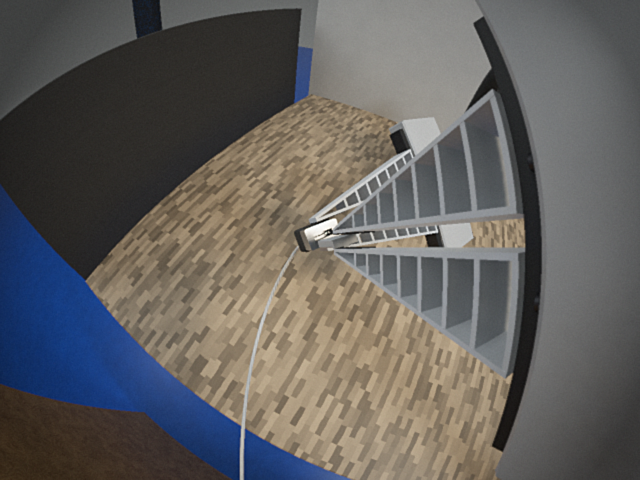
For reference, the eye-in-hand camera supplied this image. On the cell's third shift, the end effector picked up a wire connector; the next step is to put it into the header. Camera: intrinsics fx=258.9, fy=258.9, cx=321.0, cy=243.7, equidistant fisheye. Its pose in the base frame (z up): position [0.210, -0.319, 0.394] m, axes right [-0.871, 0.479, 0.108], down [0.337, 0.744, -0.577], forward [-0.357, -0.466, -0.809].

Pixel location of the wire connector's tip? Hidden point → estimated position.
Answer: (328, 241)

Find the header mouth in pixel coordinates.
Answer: (323, 234)

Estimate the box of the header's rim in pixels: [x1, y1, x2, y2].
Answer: [313, 227, 334, 241]

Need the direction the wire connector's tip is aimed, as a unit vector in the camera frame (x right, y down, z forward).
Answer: [-0.37, 0.01, 0.93]

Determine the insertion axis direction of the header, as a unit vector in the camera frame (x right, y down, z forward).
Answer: [-0.38, 0.01, 0.93]

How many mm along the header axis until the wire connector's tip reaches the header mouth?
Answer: 7.2 mm

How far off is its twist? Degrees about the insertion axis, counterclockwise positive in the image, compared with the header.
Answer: -6

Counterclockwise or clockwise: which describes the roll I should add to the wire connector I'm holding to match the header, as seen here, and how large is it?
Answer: Counterclockwise, 6°.

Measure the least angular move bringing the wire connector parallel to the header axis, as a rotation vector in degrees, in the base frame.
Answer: [0, 0, 0]

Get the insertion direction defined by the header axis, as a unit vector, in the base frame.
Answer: [0.00, -0.60, -0.80]

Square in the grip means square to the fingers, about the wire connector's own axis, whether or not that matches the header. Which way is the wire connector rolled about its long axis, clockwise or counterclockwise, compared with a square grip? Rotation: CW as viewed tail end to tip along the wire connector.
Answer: counterclockwise

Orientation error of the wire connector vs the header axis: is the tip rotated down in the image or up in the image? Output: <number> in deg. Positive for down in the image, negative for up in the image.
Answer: 0
